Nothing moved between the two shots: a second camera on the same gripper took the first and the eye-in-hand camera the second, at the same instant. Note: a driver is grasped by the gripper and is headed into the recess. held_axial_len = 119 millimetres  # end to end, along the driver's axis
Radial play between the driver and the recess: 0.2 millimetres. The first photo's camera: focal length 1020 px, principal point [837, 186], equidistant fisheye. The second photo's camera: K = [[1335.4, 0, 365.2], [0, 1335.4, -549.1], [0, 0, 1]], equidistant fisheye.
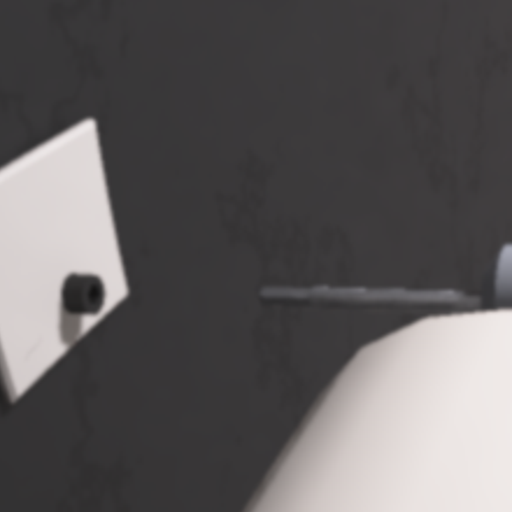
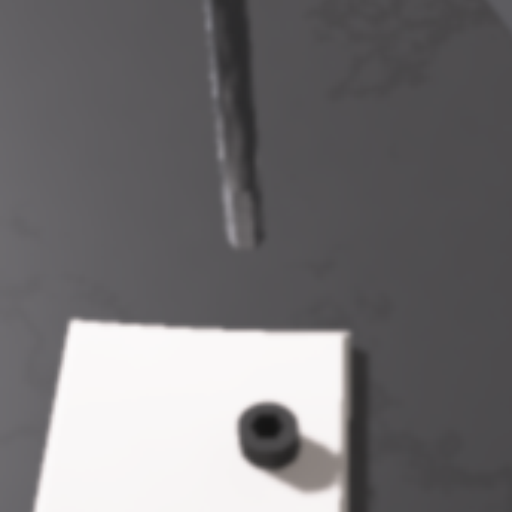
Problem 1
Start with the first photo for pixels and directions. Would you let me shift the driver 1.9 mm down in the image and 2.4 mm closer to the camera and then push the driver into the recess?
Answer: Yes. It's already straight, so go ahead.
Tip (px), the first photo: [263, 296]
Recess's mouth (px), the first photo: [94, 295]
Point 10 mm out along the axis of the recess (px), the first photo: [135, 298]
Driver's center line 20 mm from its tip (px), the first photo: [366, 300]
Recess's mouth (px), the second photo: [267, 426]
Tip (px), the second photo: [246, 239]
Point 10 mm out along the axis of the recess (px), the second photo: [263, 387]
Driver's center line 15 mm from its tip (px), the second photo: [238, 145]
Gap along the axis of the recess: 36.5 mm
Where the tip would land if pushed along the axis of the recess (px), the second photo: [264, 406]
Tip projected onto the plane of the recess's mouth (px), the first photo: [101, 285]
